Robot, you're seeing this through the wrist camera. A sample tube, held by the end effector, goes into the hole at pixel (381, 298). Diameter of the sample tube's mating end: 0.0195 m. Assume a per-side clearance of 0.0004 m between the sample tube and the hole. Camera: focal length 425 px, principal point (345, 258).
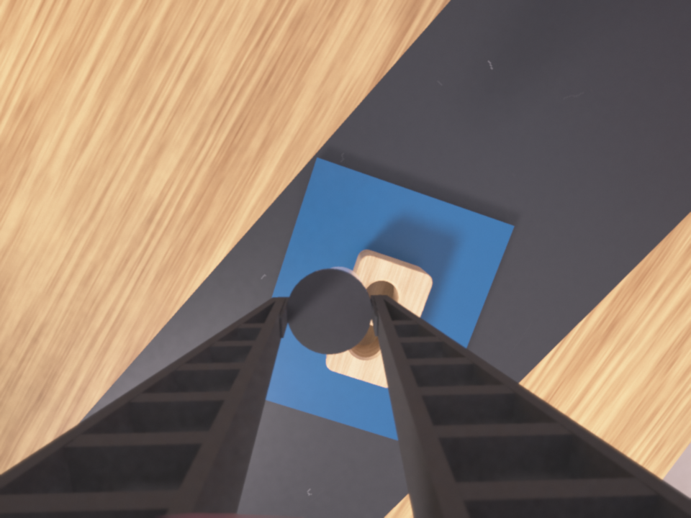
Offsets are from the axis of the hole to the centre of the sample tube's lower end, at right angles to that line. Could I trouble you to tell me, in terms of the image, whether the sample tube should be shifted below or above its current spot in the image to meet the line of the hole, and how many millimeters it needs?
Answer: Below, 20.5 mm

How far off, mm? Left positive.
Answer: 24.7 mm

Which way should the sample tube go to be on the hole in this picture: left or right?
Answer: right

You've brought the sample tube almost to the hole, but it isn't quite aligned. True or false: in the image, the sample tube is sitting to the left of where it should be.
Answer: True

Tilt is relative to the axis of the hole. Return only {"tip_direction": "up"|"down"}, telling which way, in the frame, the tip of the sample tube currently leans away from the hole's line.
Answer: {"tip_direction": "down"}

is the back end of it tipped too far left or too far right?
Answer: left
